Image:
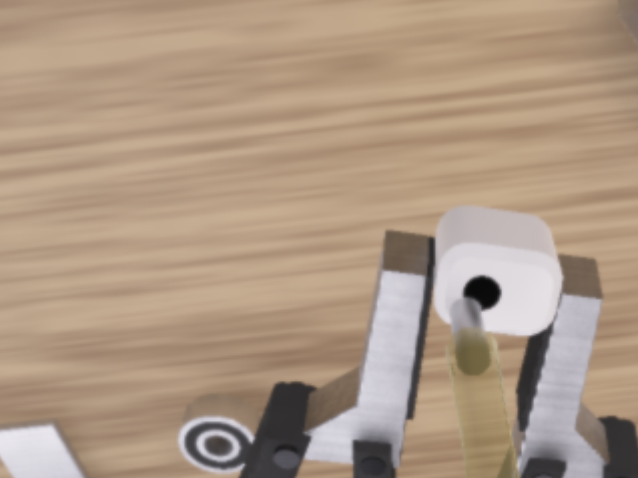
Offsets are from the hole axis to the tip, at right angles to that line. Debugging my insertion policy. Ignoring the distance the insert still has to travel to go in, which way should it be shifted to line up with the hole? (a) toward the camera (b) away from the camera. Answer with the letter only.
a

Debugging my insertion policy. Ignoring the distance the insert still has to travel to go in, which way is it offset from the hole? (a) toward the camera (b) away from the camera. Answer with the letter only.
b

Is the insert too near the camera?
No

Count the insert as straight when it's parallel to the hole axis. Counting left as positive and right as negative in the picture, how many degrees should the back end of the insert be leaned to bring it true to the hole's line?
2°

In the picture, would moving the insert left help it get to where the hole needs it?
No

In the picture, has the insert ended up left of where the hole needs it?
Yes

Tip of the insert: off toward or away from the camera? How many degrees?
Toward, 2°

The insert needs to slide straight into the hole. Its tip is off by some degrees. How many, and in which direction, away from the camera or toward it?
2 degrees, toward the camera.

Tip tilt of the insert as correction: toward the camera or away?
As correction, the tip should be tilted 2° away from the camera.
